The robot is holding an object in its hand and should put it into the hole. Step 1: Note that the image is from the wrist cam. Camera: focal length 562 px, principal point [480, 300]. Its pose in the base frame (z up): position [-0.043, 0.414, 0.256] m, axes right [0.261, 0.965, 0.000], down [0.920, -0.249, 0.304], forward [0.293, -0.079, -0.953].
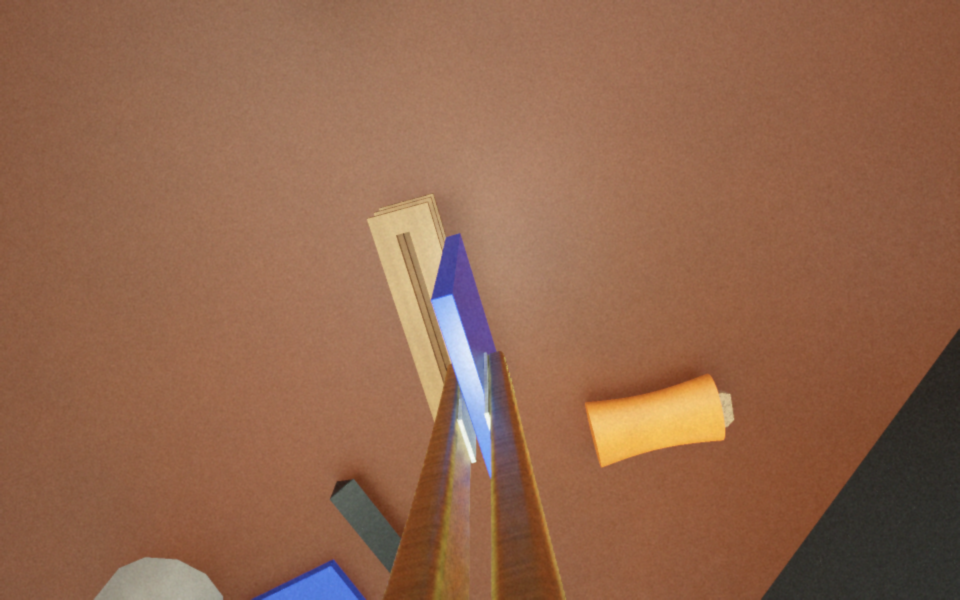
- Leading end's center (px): [480, 324]
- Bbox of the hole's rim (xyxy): [395, 231, 456, 386]
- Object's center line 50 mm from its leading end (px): [482, 386]
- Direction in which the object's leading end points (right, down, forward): [-0.01, -0.31, 0.95]
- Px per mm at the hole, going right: 2.4
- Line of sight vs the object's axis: 21 degrees
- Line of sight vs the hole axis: 20 degrees
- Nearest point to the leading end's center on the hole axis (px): [420, 338]
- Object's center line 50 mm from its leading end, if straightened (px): [480, 385]
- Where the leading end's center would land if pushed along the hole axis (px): [480, 299]
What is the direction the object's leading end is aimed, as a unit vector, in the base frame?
[-0.01, 0.00, -1.00]
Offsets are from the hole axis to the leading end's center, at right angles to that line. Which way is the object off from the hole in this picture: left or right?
right
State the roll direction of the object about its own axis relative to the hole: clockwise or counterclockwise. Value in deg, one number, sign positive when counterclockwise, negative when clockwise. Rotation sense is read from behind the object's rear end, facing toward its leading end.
1
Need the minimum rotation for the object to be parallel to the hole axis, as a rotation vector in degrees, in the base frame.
[0, -1, 0]
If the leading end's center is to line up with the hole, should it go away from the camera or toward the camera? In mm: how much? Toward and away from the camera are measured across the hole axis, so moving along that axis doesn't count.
Away, 9.0 mm
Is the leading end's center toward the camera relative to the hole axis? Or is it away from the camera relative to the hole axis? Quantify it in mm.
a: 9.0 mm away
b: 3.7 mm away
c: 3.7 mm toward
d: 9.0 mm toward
d
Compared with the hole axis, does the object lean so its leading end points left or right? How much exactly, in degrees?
Left, 1 degree
